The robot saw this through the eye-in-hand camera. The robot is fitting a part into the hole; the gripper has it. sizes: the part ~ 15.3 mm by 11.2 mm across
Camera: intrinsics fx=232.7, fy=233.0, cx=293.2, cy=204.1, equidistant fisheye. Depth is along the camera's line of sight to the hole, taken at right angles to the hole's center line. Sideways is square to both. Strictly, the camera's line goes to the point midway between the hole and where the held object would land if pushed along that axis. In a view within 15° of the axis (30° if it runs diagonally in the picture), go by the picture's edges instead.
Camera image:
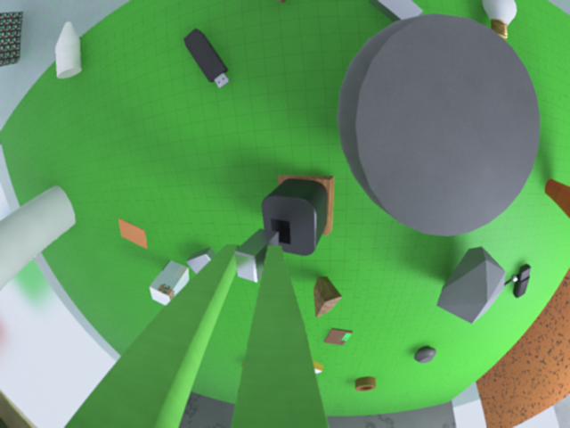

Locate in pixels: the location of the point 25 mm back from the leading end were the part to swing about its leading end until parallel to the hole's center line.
(248, 269)
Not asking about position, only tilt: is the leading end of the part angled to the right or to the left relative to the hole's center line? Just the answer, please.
Right
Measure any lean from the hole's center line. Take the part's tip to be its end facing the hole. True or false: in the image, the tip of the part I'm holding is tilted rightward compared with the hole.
True
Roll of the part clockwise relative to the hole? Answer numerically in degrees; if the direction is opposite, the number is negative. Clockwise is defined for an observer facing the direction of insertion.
0.7
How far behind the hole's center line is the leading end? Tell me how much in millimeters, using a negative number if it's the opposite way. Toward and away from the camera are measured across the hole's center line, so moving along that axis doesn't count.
2.8
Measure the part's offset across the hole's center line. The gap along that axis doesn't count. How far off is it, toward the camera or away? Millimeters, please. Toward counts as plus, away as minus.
-2.8 mm
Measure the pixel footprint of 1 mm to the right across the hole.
1.7
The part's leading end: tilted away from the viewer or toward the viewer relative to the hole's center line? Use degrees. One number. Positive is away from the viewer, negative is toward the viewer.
5.3
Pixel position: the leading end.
(269, 241)
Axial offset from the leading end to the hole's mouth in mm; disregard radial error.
9.3 mm
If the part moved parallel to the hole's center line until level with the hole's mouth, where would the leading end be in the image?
(276, 232)
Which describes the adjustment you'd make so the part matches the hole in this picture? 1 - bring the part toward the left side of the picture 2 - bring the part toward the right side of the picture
2
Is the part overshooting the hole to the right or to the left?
left
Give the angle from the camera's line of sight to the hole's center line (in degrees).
40.9°
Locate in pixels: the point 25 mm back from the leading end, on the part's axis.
(247, 264)
